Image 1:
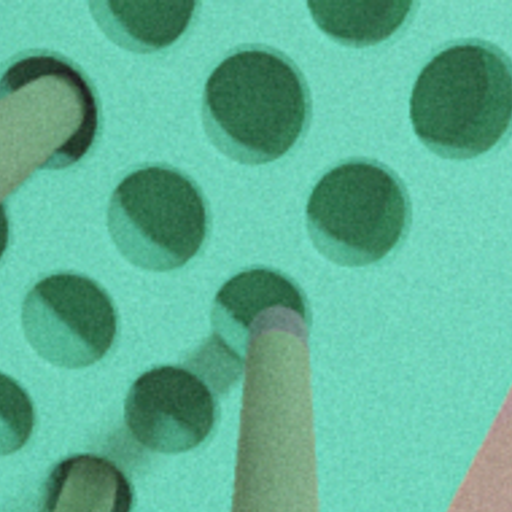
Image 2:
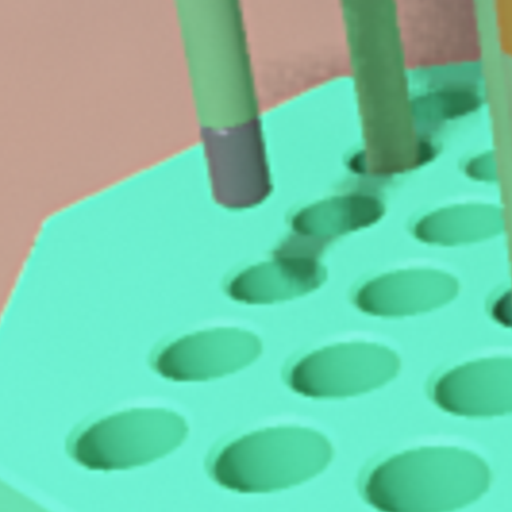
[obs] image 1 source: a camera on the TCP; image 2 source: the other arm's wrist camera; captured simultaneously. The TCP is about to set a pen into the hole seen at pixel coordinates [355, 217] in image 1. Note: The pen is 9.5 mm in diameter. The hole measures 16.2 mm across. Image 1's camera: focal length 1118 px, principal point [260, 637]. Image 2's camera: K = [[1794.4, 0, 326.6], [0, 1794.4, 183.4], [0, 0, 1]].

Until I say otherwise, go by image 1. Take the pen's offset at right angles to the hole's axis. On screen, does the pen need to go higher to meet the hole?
Yes
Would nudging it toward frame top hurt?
No
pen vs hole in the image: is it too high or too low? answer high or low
low
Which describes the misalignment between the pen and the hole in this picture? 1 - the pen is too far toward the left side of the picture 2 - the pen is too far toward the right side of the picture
1
